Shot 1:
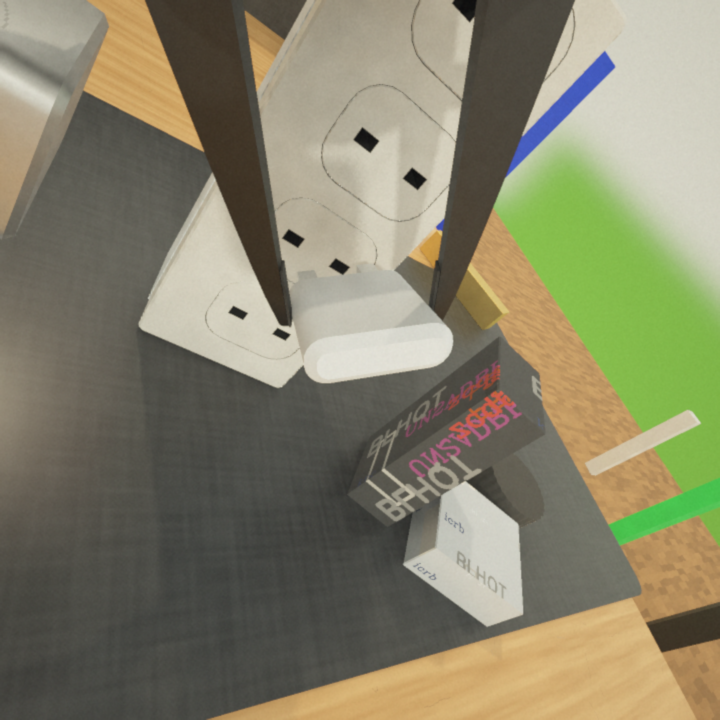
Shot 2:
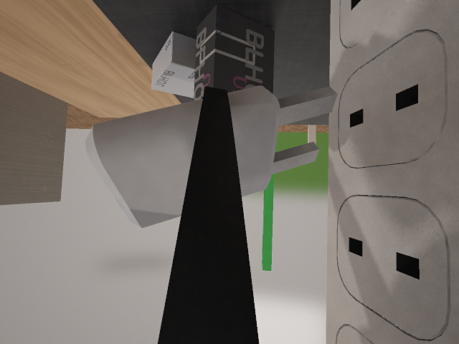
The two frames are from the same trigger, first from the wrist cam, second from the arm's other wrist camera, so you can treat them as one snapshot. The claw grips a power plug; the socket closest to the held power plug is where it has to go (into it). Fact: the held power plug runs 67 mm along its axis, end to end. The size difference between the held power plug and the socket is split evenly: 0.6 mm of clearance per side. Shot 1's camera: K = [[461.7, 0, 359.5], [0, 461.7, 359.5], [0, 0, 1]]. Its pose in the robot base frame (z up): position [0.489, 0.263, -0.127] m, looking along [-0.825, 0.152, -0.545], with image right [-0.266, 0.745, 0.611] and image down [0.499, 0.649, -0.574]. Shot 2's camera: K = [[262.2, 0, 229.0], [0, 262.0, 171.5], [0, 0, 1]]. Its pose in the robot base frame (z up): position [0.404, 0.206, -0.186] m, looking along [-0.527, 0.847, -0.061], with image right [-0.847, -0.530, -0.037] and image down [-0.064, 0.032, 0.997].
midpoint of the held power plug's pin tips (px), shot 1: [335, 272]
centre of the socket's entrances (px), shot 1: [317, 253]
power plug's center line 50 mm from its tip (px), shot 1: [367, 329]
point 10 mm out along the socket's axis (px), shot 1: [316, 267]
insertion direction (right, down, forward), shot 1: [-0.05, -0.71, 0.70]
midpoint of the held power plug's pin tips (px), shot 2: [322, 127]
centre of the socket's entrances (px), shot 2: [378, 109]
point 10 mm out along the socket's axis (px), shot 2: [349, 106]
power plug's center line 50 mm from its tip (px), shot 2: [171, 169]
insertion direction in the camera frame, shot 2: [0.99, 0.05, 0.15]
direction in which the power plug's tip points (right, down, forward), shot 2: [0.94, -0.28, 0.19]
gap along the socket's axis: 16.4 mm
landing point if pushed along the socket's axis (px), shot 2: [368, 131]
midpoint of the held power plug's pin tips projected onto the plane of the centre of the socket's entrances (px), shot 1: [335, 248]
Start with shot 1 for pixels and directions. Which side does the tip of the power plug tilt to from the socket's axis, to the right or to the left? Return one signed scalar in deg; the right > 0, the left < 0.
-9
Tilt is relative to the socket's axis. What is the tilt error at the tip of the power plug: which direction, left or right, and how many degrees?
Left, 9°
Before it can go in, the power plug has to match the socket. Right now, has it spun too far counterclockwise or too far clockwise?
counterclockwise
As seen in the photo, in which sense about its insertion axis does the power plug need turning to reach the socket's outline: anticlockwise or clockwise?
clockwise
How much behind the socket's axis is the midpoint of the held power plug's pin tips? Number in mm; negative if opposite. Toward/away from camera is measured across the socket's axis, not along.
-2.5
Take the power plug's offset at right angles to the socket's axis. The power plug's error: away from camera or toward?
Toward the camera.
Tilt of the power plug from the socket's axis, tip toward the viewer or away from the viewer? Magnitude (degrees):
away, 16 deg
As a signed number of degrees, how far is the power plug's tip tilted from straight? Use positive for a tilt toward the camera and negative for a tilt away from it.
-16°
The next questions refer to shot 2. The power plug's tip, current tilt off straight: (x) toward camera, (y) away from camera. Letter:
y
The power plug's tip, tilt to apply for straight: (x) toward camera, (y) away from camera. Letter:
x
